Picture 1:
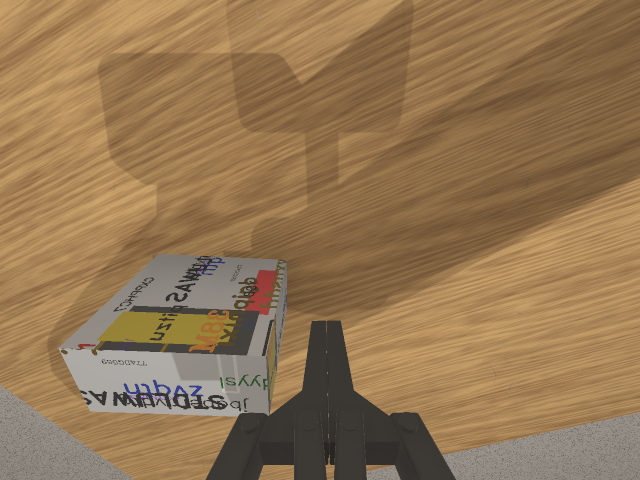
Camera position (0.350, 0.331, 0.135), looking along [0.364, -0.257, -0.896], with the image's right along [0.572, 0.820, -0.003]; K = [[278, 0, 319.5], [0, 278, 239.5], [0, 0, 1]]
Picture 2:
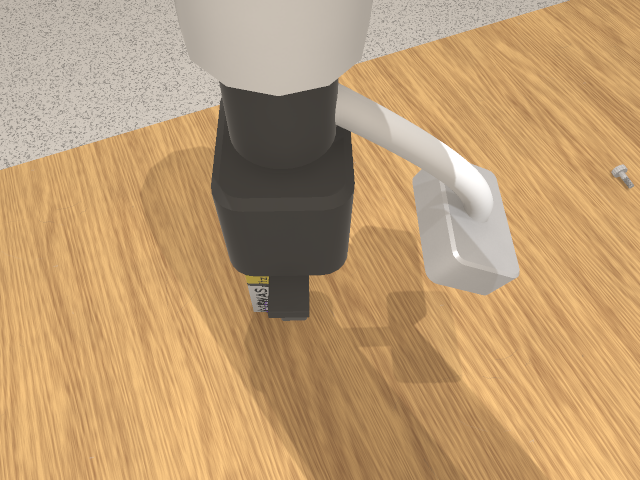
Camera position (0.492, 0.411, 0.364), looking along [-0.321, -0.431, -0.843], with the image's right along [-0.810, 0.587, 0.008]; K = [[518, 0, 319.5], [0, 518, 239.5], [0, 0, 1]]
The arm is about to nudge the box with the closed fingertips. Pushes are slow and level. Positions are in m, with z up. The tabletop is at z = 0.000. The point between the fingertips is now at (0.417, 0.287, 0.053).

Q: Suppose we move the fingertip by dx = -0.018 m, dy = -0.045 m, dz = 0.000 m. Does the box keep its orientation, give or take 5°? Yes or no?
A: Yes

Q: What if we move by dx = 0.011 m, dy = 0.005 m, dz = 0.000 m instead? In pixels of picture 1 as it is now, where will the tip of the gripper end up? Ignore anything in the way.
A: (351, 342)

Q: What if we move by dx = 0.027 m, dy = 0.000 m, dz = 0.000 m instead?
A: (361, 370)
